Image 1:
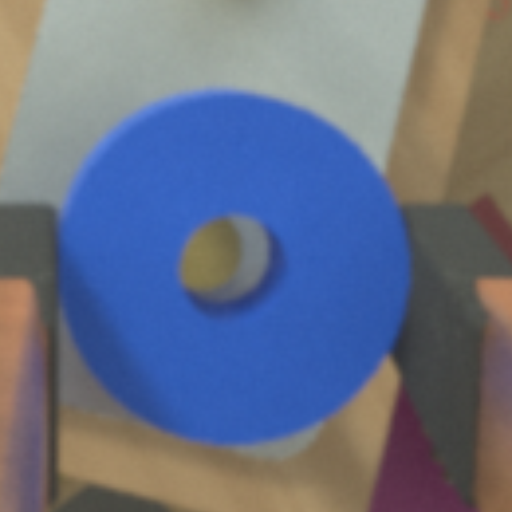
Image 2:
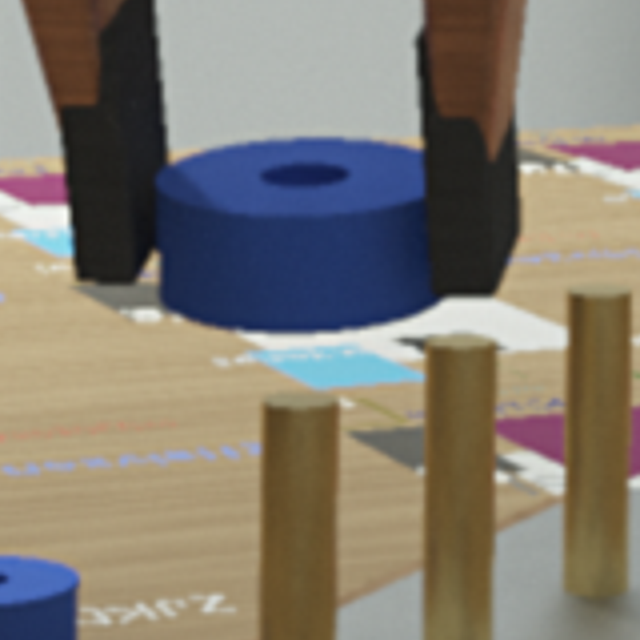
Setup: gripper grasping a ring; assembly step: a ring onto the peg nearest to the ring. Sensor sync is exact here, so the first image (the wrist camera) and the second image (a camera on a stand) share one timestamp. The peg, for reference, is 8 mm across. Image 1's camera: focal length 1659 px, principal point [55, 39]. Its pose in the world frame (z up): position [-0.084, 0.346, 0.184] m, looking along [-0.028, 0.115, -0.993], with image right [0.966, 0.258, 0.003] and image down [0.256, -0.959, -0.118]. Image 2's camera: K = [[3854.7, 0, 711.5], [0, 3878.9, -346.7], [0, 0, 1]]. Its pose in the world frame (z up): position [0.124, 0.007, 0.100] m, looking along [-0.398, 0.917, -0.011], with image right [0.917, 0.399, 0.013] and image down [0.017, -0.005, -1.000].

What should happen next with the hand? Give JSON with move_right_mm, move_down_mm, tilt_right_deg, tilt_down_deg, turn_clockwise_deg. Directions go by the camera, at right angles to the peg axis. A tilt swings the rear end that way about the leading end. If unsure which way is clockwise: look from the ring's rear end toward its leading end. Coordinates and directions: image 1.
{"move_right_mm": -0.5, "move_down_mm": -0.1, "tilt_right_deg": 0, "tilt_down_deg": -7, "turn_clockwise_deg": 0}
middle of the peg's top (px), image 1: [202, 248]
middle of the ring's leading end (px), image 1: [218, 251]
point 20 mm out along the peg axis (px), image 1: [223, 250]
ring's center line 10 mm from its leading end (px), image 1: [230, 266]
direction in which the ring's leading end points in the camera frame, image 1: [-0.01, 0.00, 1.00]
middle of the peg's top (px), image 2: [300, 399]
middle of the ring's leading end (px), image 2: [306, 291]
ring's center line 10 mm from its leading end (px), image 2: [305, 195]
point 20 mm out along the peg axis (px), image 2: [302, 201]
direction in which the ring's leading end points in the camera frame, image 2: [0.00, 0.99, 0.13]
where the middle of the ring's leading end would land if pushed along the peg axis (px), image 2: [305, 400]
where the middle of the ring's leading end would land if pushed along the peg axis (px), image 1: [207, 250]
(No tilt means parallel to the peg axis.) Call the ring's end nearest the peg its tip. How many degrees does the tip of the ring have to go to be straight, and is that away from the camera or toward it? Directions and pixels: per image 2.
7°, toward the camera
